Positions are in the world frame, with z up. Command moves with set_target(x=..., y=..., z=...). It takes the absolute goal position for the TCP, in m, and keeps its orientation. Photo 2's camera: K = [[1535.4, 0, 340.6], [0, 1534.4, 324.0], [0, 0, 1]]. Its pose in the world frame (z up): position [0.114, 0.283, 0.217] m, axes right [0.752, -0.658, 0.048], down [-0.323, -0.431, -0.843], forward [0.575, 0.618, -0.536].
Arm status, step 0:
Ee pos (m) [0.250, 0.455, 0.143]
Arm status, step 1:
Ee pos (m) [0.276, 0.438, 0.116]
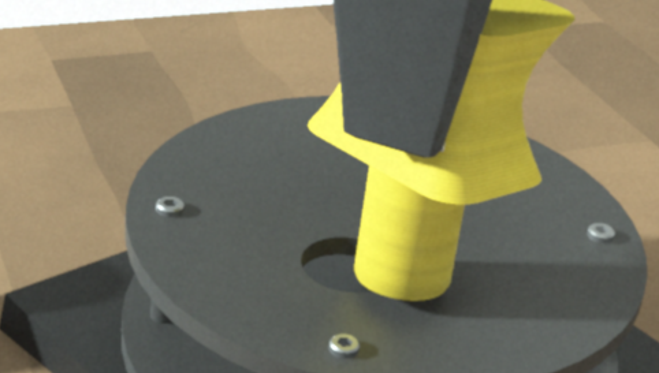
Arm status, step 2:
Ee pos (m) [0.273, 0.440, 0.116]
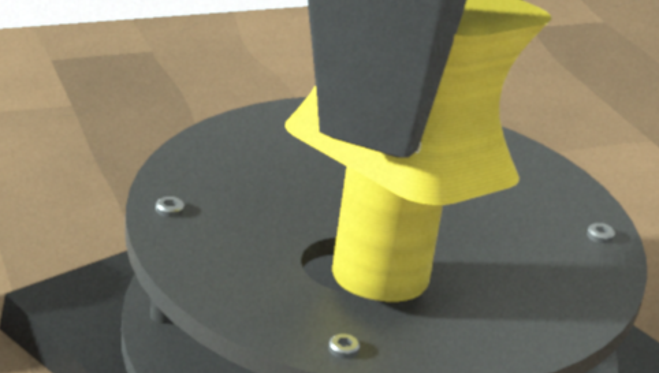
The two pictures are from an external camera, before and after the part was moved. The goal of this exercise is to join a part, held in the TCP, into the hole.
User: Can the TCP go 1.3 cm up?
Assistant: set_target(x=0.273, y=0.440, z=0.129)

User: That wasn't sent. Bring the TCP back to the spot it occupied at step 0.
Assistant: set_target(x=0.250, y=0.455, z=0.143)
